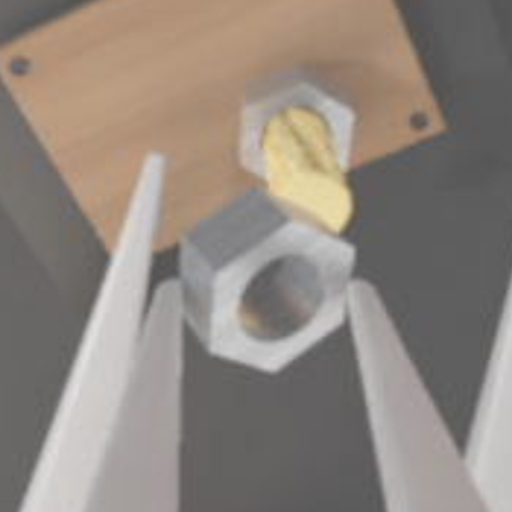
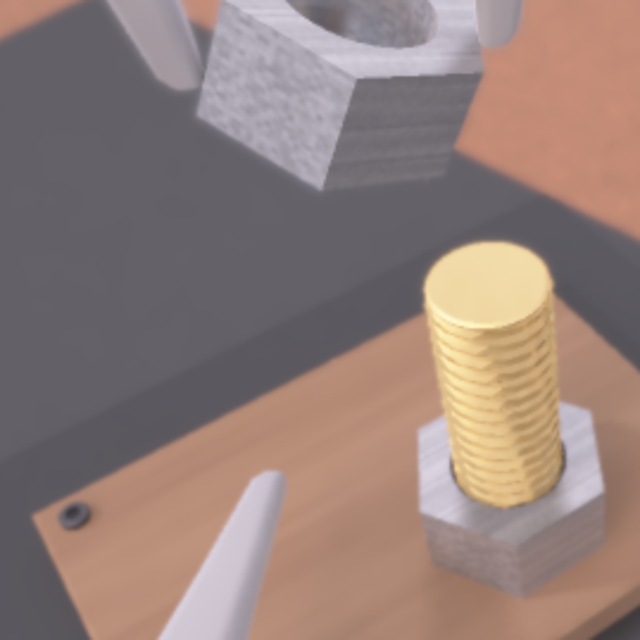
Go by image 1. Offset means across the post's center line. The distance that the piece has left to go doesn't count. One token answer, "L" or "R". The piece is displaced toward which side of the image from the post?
L

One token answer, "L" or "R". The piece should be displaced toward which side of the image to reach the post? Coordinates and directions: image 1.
R

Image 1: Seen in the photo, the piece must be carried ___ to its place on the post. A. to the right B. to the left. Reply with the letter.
A

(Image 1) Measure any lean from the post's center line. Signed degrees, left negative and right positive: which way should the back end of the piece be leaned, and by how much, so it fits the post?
-23.9°

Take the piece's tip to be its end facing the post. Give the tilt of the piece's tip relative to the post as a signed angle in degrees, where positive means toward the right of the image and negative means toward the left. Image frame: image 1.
-23.9°

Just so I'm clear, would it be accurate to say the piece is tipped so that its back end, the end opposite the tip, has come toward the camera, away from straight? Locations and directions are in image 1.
No

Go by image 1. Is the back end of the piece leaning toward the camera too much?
No

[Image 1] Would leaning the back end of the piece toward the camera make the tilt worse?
No

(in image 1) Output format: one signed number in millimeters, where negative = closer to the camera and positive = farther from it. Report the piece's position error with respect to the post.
-6
